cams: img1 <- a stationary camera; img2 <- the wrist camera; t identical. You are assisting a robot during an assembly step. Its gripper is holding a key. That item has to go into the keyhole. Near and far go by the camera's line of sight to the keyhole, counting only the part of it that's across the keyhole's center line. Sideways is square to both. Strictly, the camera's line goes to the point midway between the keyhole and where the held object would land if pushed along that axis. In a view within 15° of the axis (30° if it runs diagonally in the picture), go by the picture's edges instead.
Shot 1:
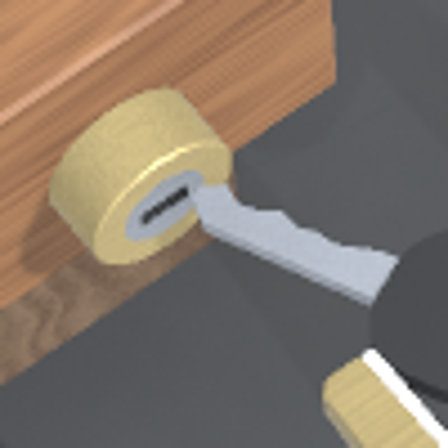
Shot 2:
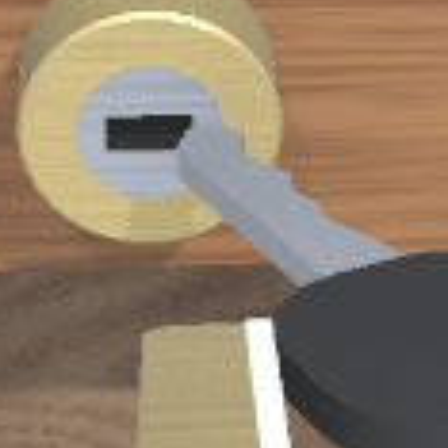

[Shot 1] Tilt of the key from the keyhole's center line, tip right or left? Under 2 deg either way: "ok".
Left
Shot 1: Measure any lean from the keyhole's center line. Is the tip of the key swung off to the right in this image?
No.
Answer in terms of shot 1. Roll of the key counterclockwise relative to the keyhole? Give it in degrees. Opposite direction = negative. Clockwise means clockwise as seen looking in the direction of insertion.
1
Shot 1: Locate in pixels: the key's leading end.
(197, 197)
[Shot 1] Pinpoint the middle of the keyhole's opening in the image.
(164, 205)
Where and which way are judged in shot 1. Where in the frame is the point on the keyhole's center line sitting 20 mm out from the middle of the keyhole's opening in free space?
(256, 313)
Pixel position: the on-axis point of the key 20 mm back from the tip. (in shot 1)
(329, 257)
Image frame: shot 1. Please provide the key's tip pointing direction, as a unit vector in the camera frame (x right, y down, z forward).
[-0.83, -0.41, 0.37]
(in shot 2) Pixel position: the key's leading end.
(198, 141)
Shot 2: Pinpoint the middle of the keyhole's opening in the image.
(149, 133)
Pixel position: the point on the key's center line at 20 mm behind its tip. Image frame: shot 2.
(311, 237)
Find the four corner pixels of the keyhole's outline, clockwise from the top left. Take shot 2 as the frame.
(104, 116), (193, 114), (194, 149), (105, 151)
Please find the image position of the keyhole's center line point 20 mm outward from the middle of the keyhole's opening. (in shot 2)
(157, 261)
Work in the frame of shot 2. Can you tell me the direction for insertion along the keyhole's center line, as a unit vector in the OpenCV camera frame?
[-0.01, -0.47, 0.88]
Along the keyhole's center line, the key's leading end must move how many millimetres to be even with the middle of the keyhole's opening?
2 mm
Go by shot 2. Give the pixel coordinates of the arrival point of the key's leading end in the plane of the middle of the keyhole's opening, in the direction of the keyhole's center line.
(197, 131)
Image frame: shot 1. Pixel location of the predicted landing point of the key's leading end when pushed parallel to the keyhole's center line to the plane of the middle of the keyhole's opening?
(189, 188)
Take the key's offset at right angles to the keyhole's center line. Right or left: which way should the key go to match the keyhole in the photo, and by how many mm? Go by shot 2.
Left, 4 mm
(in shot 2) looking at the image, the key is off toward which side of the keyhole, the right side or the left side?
the right side
